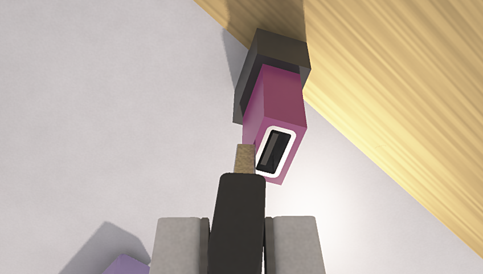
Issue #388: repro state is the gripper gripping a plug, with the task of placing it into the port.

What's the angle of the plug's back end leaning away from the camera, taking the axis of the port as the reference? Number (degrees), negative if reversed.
-1
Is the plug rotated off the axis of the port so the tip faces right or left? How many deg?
right, 3°
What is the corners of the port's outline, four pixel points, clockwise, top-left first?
[271, 128], [292, 134], [274, 174], [254, 169]
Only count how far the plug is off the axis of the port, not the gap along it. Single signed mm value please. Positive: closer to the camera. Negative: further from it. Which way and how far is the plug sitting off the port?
-3.1
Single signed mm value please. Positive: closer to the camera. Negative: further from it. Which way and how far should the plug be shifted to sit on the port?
3.1
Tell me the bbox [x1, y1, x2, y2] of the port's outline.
[254, 128, 292, 174]
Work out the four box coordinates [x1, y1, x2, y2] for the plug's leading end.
[237, 143, 256, 184]
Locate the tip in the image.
[246, 164]
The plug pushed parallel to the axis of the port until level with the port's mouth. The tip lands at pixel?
[246, 163]
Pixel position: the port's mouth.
[273, 152]
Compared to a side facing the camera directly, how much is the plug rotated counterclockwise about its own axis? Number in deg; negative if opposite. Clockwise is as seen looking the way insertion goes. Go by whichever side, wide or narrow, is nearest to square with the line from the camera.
5
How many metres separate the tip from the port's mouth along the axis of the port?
0.0003 m
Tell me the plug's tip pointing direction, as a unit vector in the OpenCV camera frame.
[0.07, -0.56, 0.82]
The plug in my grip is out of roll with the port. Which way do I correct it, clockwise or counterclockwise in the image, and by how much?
Clockwise, by 17°.
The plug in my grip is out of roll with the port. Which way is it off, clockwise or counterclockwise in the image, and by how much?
Counterclockwise, by 17°.
